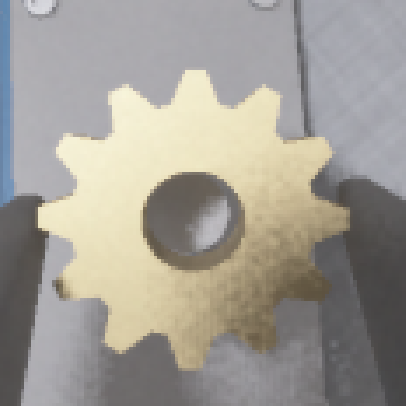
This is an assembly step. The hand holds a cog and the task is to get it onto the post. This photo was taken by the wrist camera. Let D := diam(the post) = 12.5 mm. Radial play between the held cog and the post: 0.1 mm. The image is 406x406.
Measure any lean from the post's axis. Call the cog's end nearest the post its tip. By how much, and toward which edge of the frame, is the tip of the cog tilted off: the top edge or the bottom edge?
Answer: 8° toward the top edge

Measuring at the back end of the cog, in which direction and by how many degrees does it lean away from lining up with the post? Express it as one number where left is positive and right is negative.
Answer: +6°

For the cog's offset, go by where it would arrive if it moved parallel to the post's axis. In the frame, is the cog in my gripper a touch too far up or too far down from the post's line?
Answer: down

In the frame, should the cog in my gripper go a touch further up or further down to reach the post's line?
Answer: up

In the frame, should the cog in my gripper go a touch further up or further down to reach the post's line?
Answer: up
